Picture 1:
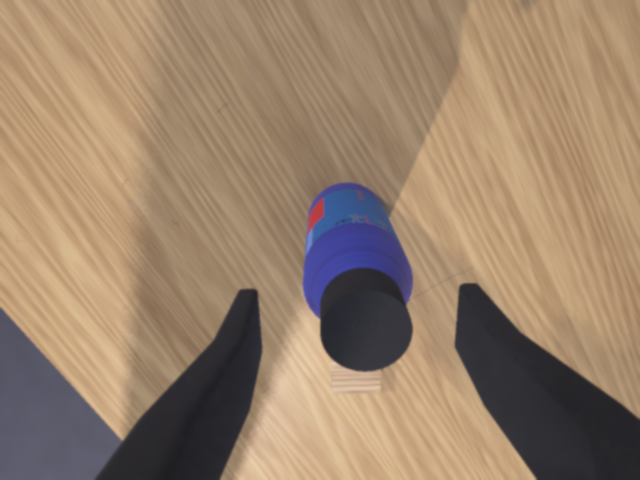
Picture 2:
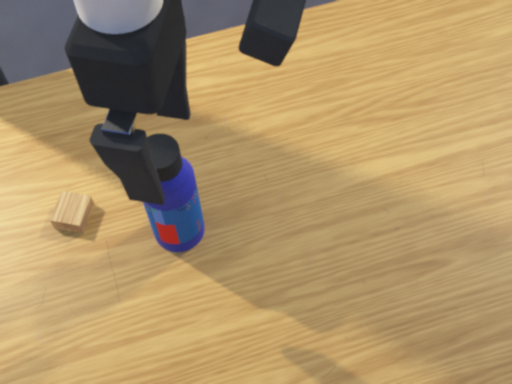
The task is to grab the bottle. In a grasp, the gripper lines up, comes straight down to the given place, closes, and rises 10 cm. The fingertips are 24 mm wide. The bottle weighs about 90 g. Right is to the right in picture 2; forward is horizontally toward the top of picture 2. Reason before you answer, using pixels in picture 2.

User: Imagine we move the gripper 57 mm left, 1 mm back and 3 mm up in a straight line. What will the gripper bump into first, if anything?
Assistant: Path of the gripper's tip: [160, 154] to [75, 155]
Height above the table: 106 mm to 109 mm
Nothing is in the way.
Answer: Nothing
